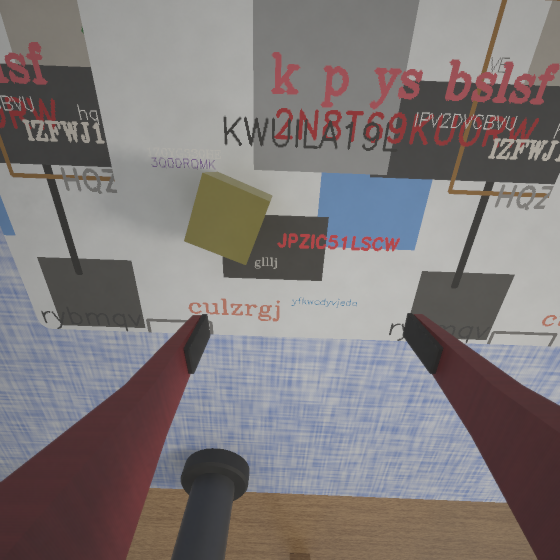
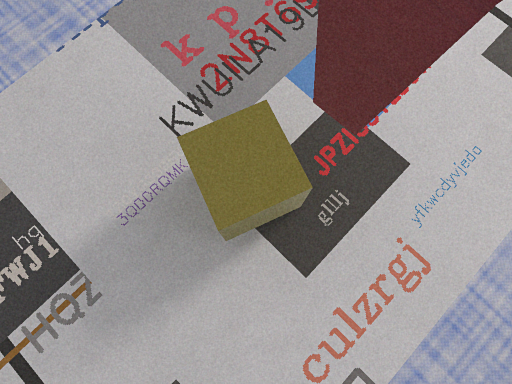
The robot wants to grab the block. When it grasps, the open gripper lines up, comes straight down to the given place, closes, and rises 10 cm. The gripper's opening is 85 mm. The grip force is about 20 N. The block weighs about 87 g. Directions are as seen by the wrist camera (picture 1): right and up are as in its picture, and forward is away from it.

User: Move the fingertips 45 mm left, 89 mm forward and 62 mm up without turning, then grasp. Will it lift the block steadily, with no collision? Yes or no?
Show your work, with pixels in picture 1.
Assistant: Open fingertips: [183, 226] and [291, 226]
Their height above the table: 18 mm
Way in: clear.
The fingers overlap it by 24 mm from their tips.
Width at the pads: 53 mm
Once gripped, the pads press on it about 20° from head-on.
Weight: about 87 g
Center of mass: [231, 216], 9 mm horizontally from the middle of where it's gripped
The pads can hold that.
Answer: Yes
